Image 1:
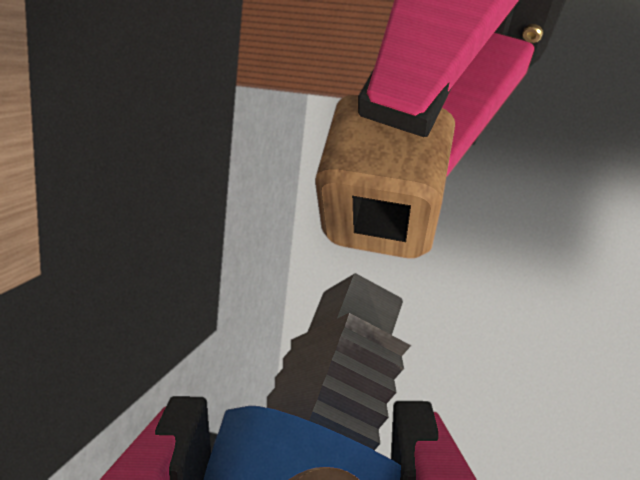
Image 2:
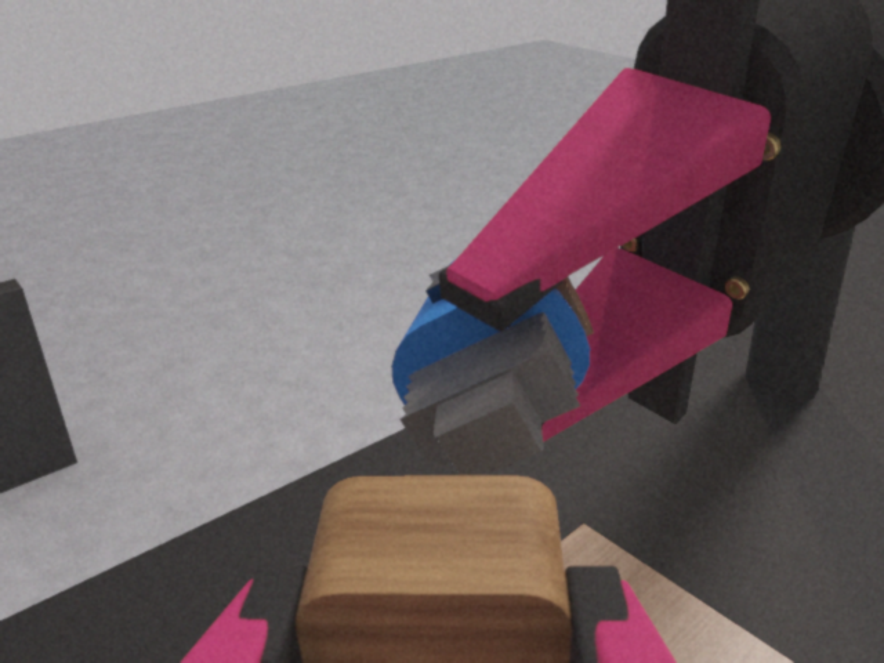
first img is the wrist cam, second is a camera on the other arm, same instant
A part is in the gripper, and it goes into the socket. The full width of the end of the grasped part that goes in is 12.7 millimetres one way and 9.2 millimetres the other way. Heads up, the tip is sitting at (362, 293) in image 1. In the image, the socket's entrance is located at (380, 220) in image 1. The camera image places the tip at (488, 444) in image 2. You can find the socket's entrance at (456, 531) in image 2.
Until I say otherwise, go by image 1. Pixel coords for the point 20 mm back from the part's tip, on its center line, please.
(319, 409)
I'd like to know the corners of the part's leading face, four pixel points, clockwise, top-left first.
(326, 290), (355, 272), (402, 298), (368, 312)
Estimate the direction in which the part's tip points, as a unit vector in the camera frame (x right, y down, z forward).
[0.35, -0.83, 0.43]
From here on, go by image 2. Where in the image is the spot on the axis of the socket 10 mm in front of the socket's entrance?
(458, 476)
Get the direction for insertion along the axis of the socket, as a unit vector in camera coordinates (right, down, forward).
[-0.04, 0.51, -0.86]
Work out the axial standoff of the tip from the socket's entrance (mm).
16.7
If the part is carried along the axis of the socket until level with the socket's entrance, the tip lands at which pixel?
(490, 531)
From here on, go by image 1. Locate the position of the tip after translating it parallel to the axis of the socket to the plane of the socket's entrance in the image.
(381, 208)
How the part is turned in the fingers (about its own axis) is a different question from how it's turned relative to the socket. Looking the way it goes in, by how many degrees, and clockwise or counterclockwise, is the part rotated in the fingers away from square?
It's rotated 25° clockwise away from square.
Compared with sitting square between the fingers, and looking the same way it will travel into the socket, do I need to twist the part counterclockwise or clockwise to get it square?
counterclockwise
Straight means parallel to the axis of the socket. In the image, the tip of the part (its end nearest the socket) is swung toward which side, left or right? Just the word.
right
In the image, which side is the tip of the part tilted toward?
Right
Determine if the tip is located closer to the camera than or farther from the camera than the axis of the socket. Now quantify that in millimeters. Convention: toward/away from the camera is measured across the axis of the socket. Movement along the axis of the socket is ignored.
4.1 mm closer
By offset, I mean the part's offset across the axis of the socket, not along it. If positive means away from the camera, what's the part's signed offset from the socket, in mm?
-4.1 mm
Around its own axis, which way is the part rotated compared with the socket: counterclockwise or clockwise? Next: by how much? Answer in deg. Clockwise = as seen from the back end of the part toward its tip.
27 degrees clockwise
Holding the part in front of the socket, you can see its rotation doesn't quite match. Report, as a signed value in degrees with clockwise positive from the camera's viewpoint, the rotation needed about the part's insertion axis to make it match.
-27 degrees
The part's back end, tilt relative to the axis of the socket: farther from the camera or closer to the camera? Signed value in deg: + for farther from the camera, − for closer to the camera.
0
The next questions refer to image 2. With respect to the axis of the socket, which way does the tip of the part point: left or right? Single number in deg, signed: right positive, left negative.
-1
